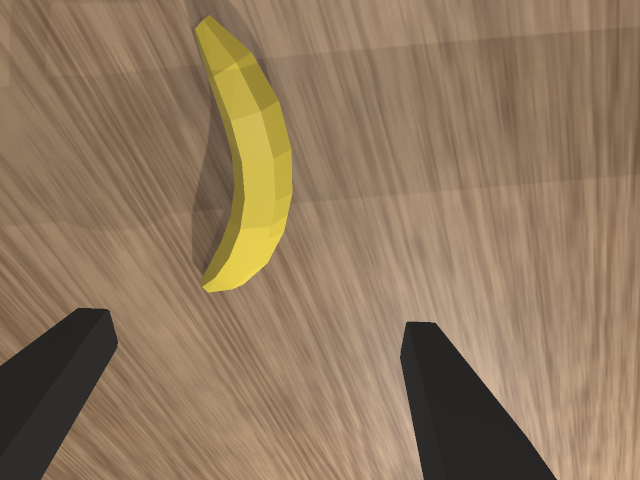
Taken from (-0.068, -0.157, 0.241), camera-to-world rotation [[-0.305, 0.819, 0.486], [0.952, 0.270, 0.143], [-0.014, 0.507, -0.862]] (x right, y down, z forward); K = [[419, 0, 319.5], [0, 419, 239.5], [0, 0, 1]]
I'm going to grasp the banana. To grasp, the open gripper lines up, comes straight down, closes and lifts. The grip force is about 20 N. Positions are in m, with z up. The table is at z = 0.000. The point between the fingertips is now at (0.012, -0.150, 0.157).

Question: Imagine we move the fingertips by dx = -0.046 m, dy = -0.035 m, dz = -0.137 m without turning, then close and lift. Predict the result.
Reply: It slips out of the fingers as they lift.
